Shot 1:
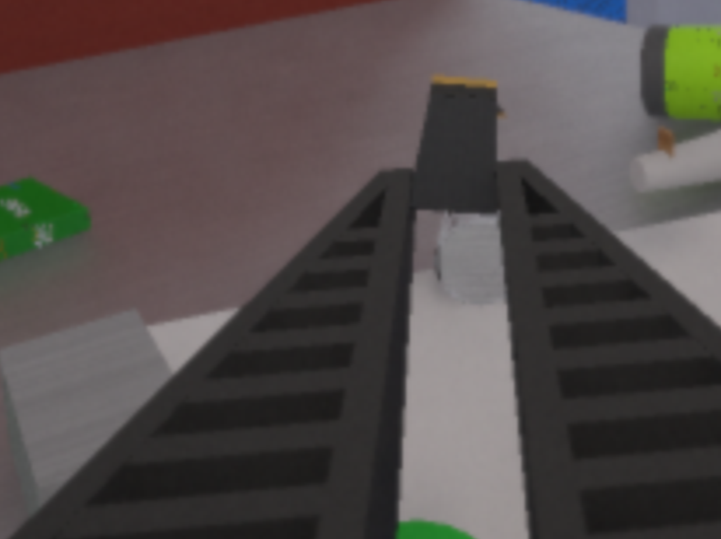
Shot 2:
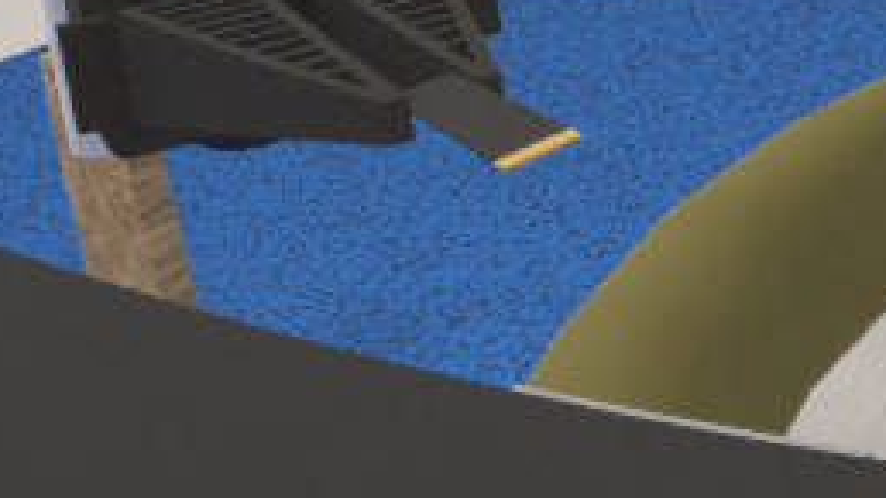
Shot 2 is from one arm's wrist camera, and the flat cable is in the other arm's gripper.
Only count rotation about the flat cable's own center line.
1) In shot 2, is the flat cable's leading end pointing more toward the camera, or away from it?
toward
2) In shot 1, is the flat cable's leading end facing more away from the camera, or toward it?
away
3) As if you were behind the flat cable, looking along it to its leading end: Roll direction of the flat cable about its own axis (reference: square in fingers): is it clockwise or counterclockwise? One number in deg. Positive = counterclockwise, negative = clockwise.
-8
